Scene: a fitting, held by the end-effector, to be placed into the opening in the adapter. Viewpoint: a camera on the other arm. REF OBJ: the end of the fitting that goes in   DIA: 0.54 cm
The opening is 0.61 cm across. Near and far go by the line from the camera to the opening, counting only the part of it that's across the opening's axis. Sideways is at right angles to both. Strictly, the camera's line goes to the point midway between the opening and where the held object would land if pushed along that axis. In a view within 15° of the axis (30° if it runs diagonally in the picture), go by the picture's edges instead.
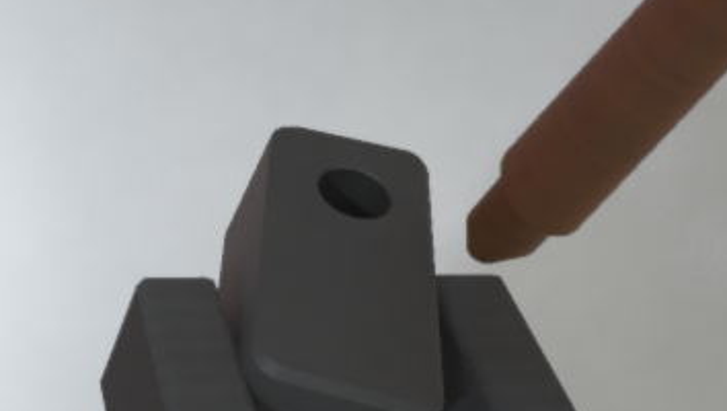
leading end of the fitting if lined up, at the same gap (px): (361, 181)
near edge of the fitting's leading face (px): (476, 260)
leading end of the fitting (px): (481, 252)
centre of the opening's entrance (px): (354, 191)
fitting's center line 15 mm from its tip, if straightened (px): (589, 123)
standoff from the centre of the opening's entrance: 1.4 mm
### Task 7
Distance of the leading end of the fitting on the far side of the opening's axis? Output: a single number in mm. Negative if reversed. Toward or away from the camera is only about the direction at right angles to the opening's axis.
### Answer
-1.0
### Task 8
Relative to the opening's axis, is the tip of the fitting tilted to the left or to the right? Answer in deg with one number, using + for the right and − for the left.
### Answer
-2
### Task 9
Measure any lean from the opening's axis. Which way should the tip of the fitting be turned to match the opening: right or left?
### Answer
Right
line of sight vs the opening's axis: 49°
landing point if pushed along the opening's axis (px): (473, 262)
